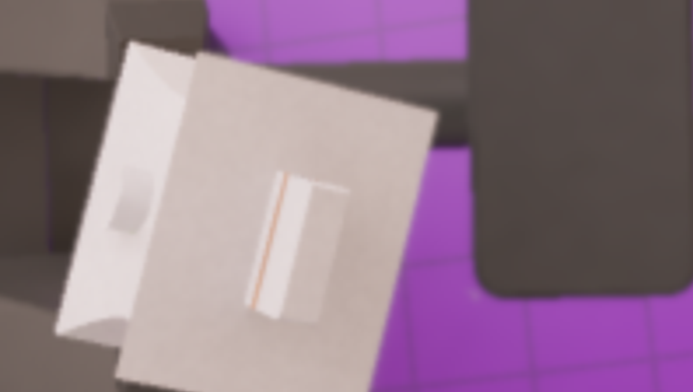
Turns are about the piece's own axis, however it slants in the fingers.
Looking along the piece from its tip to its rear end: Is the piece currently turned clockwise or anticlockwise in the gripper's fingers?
clockwise

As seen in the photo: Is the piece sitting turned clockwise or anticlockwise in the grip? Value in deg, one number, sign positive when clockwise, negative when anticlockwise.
16

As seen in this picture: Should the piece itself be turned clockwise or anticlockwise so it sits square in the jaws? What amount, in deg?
anticlockwise, 16°

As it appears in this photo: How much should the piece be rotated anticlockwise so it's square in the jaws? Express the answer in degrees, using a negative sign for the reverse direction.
16
